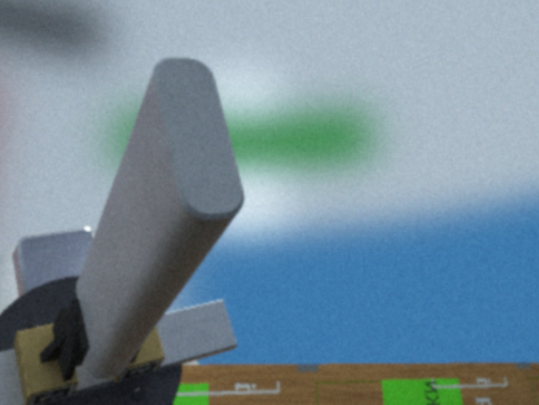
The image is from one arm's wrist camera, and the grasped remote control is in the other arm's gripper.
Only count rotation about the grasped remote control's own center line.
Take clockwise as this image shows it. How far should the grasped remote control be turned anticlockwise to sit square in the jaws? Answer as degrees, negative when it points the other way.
+3.6

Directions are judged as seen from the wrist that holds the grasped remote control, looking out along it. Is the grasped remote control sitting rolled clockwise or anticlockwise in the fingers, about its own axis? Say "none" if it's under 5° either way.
none

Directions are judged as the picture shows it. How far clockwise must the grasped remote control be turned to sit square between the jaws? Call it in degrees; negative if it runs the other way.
-3.6

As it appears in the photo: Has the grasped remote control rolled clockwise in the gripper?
yes
